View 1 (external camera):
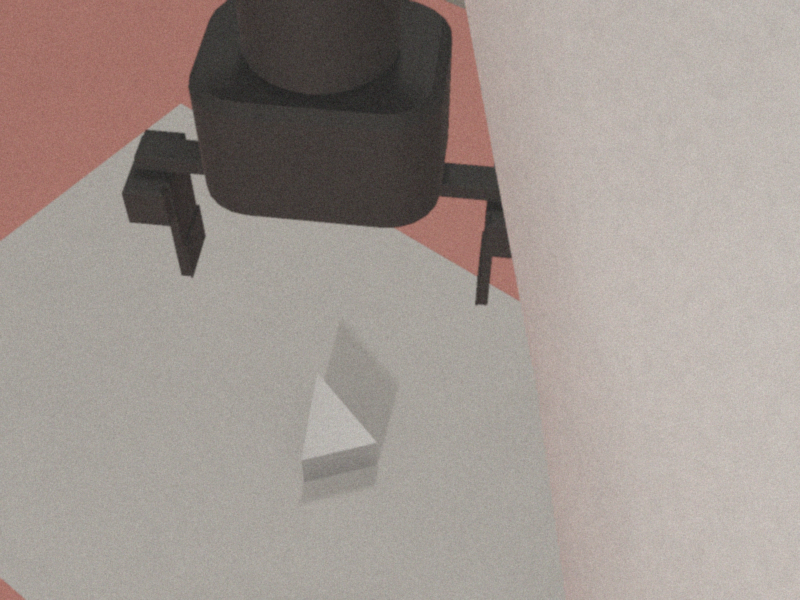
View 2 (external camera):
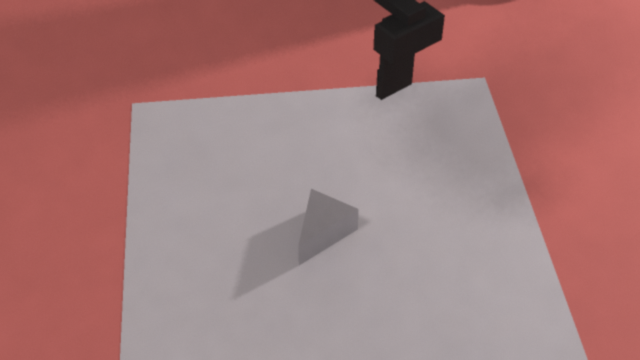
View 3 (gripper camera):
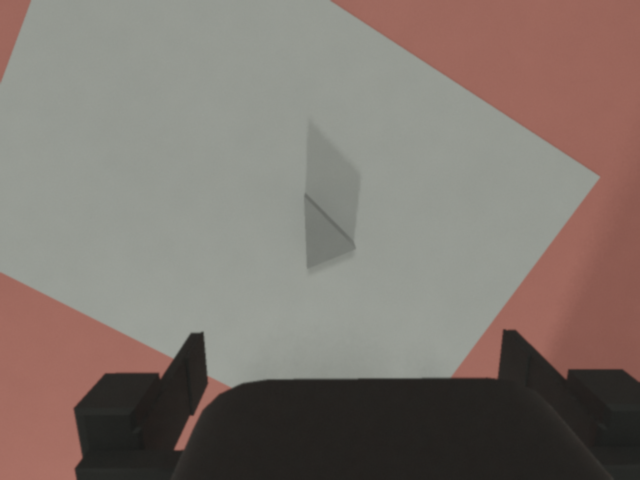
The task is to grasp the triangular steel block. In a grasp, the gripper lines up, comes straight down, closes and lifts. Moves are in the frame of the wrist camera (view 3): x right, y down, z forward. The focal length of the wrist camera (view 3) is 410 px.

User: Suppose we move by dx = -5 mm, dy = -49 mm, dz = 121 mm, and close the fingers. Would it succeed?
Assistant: Yes.

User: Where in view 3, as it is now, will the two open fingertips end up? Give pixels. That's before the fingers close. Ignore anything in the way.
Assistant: (252, 222) and (406, 221)

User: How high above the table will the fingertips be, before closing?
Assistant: 6 mm

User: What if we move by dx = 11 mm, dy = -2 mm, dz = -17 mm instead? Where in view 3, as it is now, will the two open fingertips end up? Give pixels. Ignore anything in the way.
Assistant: (229, 369) and (565, 367)

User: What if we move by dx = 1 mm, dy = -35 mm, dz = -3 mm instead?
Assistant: (206, 250) and (506, 247)

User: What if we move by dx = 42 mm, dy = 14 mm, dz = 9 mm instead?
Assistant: (333, 389) and (609, 387)

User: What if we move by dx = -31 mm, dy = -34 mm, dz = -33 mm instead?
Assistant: (45, 257) and (432, 254)
